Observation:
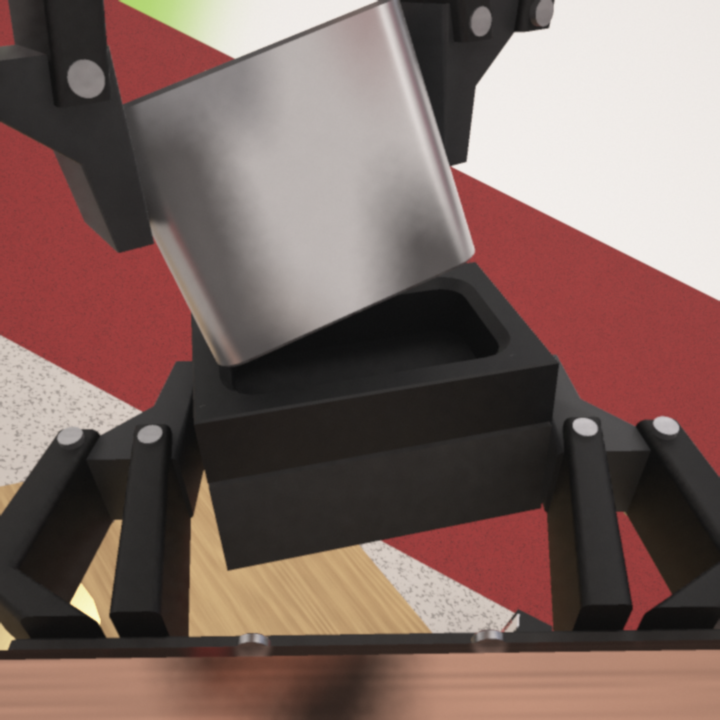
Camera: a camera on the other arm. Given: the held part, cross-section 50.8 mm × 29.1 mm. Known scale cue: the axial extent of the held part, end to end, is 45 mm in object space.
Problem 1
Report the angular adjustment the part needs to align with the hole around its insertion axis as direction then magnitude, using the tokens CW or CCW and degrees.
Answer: CW 4.7
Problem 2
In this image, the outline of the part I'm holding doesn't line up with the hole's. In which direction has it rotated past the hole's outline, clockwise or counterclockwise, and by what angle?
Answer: Counterclockwise, 4.7°.
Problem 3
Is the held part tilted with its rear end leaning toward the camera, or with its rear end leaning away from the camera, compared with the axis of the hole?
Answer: Away
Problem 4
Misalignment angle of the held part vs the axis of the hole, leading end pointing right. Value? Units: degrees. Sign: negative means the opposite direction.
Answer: 16.8
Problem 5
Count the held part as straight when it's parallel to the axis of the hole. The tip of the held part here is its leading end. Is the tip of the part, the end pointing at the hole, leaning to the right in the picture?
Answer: Yes
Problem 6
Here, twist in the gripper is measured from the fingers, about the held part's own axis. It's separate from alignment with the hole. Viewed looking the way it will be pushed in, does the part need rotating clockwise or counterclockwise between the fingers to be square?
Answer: counterclockwise
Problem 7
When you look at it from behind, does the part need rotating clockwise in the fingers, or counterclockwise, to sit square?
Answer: counterclockwise
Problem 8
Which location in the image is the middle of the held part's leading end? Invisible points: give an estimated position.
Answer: (336, 293)
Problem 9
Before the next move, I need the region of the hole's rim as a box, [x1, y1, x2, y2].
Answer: [223, 278, 508, 392]
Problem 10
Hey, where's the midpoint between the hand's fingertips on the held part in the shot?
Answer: (288, 189)
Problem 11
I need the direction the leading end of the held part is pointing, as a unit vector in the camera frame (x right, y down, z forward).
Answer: [0.34, 0.84, 0.42]
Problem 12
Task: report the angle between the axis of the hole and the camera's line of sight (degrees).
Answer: 59.2
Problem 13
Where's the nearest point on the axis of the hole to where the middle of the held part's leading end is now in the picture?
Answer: (355, 291)
